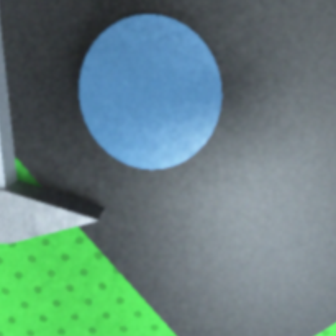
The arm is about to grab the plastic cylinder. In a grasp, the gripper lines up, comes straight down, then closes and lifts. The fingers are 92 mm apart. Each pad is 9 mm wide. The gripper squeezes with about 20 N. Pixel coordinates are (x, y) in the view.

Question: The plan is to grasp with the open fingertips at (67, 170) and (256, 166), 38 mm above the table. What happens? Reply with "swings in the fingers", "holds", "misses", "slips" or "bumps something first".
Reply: misses
